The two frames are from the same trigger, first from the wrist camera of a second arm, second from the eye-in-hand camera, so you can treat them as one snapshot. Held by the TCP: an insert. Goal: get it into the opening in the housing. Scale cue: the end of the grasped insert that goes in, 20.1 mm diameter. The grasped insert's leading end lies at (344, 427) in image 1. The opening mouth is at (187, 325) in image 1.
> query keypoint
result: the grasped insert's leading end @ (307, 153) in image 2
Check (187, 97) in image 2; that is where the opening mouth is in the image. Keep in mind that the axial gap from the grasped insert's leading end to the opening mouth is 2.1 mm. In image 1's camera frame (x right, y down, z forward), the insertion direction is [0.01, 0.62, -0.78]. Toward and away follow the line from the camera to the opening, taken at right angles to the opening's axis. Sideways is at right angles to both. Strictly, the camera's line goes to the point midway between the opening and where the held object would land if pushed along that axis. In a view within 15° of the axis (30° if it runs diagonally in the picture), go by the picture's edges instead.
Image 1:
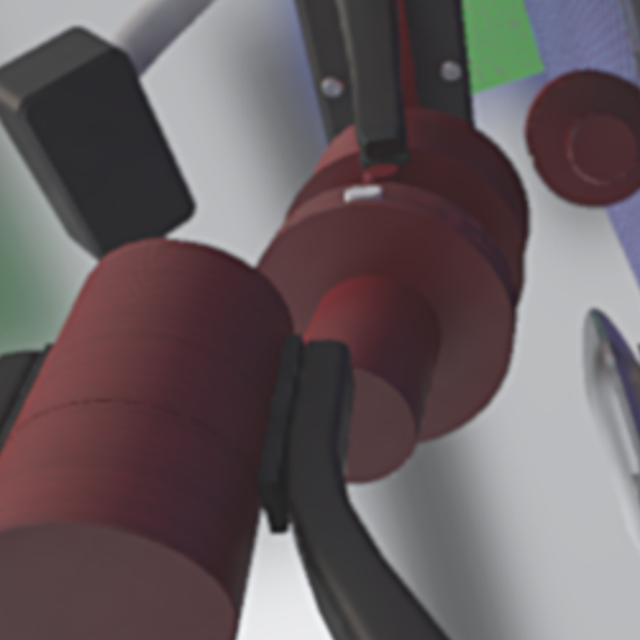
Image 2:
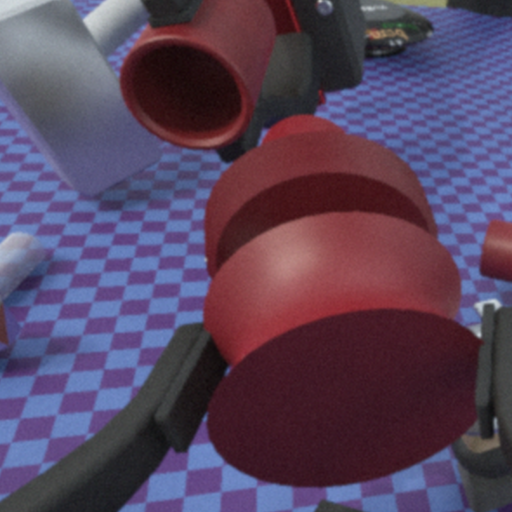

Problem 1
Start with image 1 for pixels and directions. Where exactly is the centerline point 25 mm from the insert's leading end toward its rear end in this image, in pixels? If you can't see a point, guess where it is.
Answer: (376, 335)
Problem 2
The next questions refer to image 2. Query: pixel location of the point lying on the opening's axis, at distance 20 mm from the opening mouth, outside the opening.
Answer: (164, 145)
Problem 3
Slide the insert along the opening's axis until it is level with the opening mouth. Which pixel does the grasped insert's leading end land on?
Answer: (307, 148)
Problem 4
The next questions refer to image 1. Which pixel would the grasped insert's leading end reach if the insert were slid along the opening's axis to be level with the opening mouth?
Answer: (342, 438)
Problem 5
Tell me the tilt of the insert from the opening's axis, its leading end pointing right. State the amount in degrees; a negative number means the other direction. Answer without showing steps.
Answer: -9
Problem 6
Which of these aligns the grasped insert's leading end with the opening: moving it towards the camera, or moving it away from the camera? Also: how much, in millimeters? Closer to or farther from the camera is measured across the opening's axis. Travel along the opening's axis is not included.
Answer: 14 mm towards
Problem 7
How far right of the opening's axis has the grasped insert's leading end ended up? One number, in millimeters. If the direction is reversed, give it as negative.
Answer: 21
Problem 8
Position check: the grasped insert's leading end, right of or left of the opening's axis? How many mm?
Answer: 21 mm right
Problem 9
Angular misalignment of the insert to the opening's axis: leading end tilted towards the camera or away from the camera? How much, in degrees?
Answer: 8° towards
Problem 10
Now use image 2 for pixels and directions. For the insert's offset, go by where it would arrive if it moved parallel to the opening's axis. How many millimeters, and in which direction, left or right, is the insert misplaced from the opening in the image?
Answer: 25 mm, right
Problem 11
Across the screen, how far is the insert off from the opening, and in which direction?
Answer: 25 mm to the right
